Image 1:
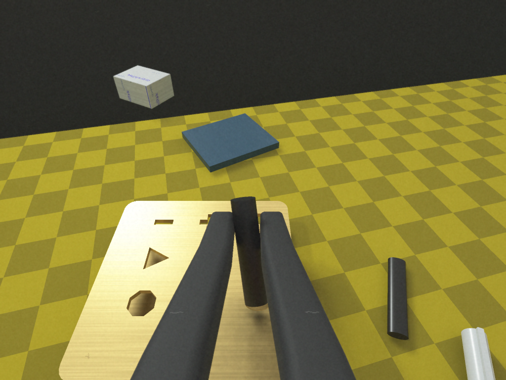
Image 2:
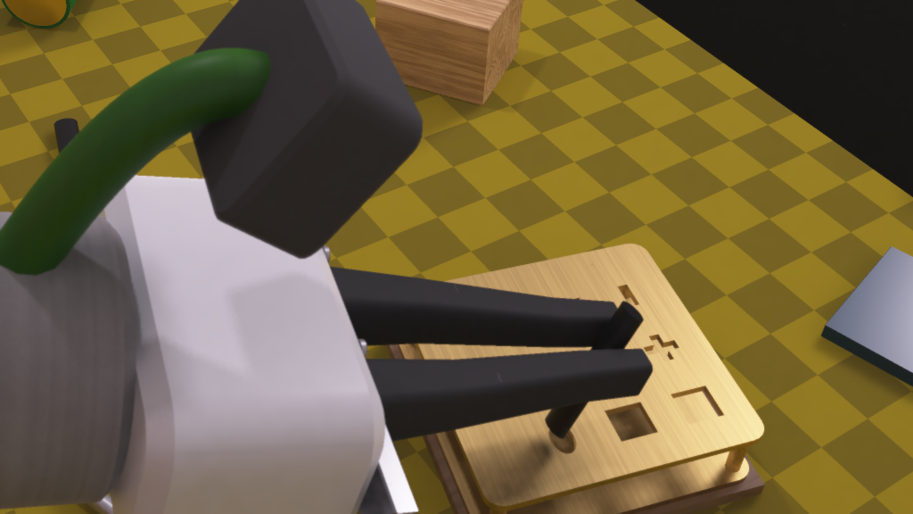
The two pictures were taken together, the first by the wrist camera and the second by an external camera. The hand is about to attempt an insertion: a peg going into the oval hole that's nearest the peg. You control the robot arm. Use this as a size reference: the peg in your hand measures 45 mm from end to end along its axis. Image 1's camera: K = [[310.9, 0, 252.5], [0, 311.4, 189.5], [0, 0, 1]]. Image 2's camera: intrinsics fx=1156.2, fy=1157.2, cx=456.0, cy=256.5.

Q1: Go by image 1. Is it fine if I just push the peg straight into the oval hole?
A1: No. Swing the peg's tail end 7.8° right and 28.8° to the near side, pivoting on its tip. Shift the peg 0.7 mm right and 2.9 mm to the far side. Then push it straight in.
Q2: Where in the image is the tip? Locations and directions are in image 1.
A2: (256, 302)
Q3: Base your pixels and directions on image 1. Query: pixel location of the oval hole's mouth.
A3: (258, 302)
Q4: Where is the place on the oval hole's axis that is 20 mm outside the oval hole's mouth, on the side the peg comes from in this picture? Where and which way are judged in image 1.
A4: (258, 277)
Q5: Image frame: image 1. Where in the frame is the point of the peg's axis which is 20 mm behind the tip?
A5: (250, 258)
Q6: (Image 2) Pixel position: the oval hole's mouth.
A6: (562, 438)
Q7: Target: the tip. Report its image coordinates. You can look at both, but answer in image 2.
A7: (554, 427)
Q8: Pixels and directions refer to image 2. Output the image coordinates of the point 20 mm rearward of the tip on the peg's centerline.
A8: (588, 377)
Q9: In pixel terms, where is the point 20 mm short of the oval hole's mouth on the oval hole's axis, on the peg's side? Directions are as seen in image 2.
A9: (570, 396)
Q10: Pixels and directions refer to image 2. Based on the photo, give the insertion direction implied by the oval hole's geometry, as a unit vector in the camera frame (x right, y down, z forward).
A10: [-0.06, 0.73, 0.68]
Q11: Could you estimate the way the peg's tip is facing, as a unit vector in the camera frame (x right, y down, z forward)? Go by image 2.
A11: [-0.46, 0.80, 0.38]
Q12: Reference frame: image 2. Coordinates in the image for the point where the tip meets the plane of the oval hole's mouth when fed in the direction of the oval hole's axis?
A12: (552, 438)
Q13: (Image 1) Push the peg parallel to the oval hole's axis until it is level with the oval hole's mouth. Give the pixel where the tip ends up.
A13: (256, 308)
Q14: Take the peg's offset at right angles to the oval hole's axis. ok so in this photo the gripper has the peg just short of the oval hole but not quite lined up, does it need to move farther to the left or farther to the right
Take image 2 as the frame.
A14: farther to the right
